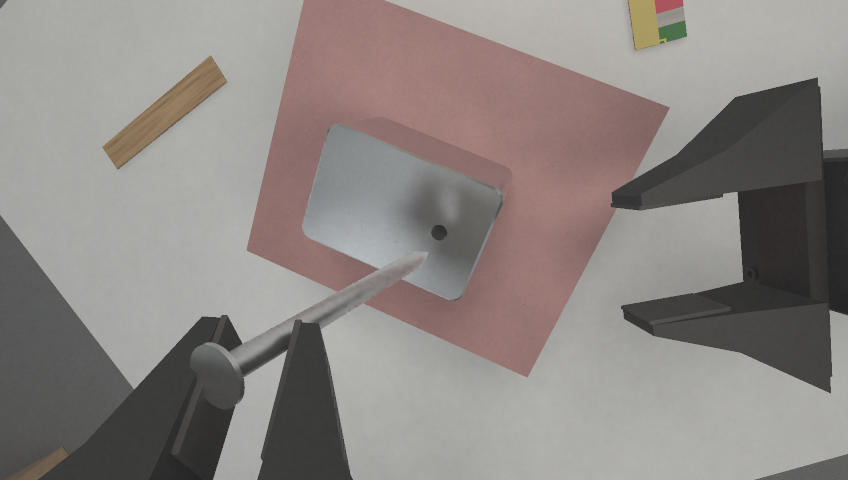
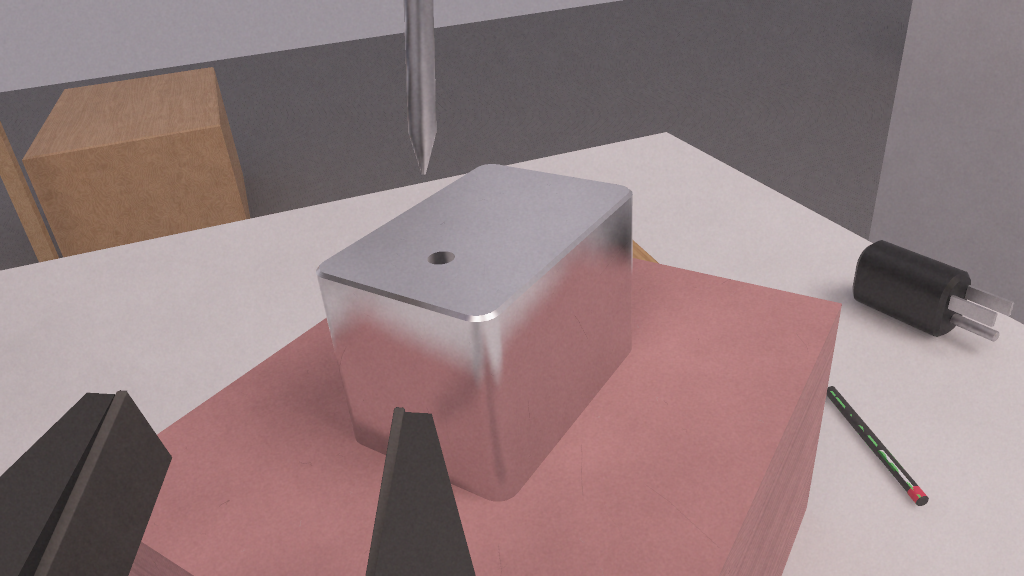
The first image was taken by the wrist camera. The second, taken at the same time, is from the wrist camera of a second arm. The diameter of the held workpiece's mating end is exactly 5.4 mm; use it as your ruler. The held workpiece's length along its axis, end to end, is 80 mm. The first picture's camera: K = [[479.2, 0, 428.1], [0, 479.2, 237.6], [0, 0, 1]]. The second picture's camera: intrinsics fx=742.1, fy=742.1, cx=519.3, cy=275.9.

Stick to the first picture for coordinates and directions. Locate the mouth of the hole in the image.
[439, 232]
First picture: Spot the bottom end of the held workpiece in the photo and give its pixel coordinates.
[427, 252]
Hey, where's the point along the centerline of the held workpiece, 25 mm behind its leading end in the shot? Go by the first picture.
[385, 277]
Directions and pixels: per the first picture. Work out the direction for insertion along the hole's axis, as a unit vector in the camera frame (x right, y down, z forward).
[0.23, -0.29, 0.93]
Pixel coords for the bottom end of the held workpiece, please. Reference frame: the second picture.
[423, 174]
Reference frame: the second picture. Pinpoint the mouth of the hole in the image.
[441, 257]
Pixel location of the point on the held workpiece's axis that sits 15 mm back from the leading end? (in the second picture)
[421, 94]
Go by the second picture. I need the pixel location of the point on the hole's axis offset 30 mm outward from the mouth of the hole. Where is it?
[421, 115]
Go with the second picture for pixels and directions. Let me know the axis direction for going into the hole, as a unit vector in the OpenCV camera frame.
[0.07, 0.87, 0.50]
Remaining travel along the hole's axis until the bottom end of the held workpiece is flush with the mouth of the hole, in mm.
18.5 mm
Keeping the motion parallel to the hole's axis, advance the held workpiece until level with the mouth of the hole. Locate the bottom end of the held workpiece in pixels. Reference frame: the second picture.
[435, 258]
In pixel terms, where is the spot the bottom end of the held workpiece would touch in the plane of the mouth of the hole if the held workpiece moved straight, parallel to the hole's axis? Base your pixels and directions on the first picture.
[439, 235]
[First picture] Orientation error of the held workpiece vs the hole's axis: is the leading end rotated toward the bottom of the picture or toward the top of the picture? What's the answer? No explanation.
Down
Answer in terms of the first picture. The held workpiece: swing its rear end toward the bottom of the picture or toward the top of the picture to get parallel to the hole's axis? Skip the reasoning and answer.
Down
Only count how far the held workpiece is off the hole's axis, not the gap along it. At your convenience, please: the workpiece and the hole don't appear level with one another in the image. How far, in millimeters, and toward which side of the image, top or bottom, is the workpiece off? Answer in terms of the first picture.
Toward the bottom, 1.1 mm
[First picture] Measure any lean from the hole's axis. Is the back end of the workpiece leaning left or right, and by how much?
Left, 13°
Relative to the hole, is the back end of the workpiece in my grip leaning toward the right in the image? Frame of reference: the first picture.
No
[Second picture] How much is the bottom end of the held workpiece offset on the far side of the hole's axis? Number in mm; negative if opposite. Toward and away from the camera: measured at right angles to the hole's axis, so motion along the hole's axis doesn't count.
+0.2
